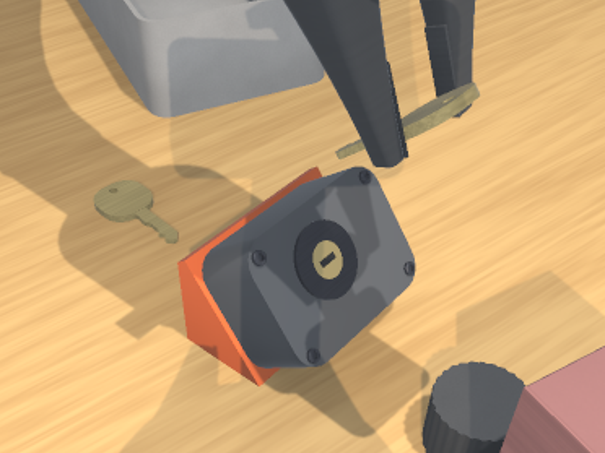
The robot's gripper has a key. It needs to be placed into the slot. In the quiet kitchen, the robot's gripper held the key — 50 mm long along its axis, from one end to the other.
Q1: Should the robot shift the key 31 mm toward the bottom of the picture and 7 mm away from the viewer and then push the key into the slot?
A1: Not yet. Tilt the key's rear end 2.5 degrees toward the bottom of the picture, pivoting on its tip. Then make that move, and slide it straight in.
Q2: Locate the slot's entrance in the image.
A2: [327, 259]
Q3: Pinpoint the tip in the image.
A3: [339, 153]
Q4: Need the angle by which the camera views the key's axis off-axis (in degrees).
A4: 42.8 degrees
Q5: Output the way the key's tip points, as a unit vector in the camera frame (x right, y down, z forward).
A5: [-0.57, 0.06, 0.82]
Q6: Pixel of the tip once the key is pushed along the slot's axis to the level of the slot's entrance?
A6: [288, 171]
